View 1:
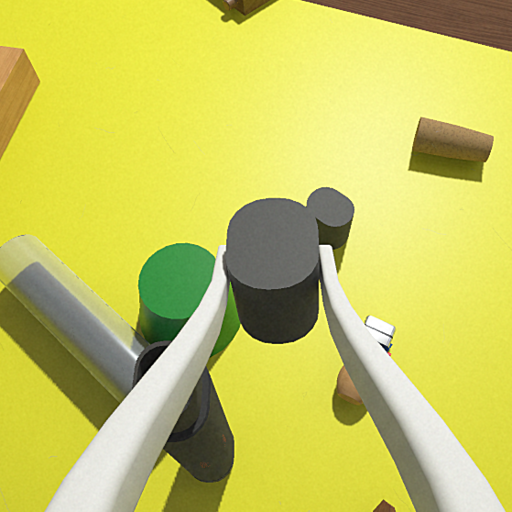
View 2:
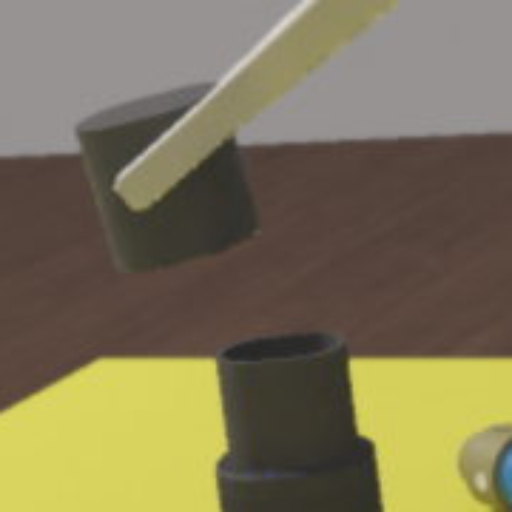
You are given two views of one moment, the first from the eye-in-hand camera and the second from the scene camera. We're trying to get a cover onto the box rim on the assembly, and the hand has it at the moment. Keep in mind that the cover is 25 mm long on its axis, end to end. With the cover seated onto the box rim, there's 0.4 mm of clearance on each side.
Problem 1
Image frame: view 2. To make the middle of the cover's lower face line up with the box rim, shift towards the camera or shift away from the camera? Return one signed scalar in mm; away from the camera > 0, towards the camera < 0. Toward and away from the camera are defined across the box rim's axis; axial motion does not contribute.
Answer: -32.4
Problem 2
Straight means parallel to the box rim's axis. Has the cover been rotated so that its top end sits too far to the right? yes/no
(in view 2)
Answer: no
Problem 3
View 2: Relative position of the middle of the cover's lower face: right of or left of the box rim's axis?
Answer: left
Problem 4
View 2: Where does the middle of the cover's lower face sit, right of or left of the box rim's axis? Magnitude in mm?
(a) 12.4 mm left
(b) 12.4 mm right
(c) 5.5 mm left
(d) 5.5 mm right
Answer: a
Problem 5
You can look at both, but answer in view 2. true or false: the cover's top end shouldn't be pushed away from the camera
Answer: false
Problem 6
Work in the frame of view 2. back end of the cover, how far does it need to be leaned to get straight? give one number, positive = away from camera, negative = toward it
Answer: +2°
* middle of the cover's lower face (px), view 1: (278, 299)
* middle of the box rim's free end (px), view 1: (163, 379)
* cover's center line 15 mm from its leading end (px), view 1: (275, 266)
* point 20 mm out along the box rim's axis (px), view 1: (148, 356)
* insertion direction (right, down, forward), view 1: [0.00, 0.49, 0.87]
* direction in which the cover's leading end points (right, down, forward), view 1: [0.06, 0.61, 0.79]
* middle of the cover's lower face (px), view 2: (189, 246)
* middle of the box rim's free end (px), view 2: (280, 347)
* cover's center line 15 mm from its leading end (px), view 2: (164, 163)
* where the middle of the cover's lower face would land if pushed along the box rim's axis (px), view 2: (198, 311)
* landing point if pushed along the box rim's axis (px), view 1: (278, 315)
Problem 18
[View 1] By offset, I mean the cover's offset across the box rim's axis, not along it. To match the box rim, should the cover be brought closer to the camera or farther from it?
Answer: Closer
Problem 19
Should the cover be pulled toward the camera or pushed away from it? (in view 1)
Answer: pulled
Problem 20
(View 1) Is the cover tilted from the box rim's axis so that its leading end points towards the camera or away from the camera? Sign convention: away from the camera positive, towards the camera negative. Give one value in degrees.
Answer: -9
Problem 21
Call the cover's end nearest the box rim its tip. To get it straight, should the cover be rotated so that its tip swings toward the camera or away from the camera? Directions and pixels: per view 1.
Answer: Away from the camera
